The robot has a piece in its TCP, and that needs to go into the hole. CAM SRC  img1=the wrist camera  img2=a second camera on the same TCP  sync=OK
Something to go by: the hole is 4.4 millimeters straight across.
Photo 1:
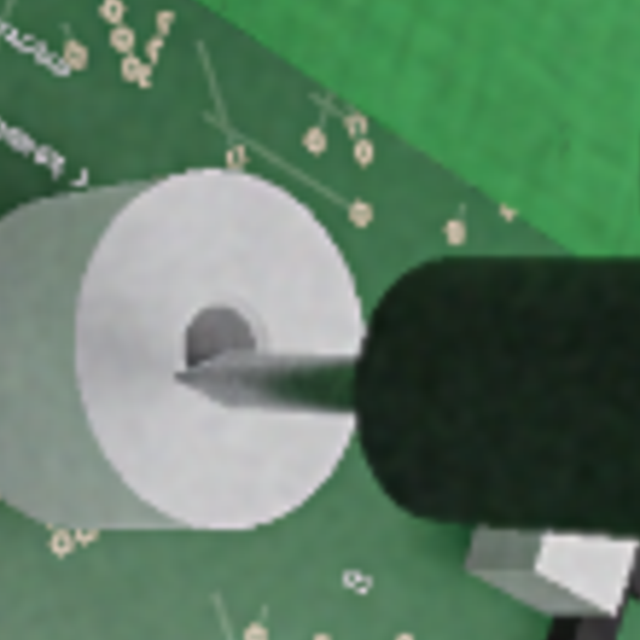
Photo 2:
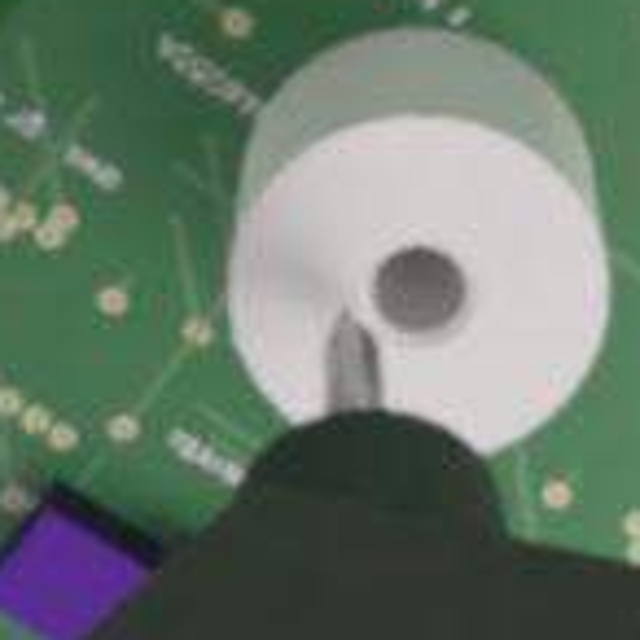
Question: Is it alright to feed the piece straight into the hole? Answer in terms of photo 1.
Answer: Not yet. Tilt the piece's tail end 4.6° toward the top of the picture and 4.1° to the near side, pivoting on its tip. Shift the piece 1.1 mm toward the top of the picture and 3.1 mm to the far side. Then slide it straight in.
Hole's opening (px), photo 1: [226, 349]
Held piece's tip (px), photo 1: [177, 377]
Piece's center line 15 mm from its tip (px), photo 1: [401, 388]
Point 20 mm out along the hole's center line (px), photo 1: [509, 324]
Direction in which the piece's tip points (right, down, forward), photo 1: [-0.71, -0.05, 0.70]
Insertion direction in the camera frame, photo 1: [-0.66, 0.02, 0.76]
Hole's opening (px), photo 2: [418, 294]
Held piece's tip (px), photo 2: [346, 310]
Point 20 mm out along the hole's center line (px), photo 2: [421, 500]
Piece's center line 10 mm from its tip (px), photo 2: [357, 425]
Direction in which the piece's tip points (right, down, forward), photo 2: [-0.05, -0.48, 0.88]
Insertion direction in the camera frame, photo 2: [0.01, -0.40, 0.92]
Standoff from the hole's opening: 0.2 mm
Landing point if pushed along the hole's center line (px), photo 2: [346, 308]
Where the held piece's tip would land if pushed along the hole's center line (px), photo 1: [175, 377]
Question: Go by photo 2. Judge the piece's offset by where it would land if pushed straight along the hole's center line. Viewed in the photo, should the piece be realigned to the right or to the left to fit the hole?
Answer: Right
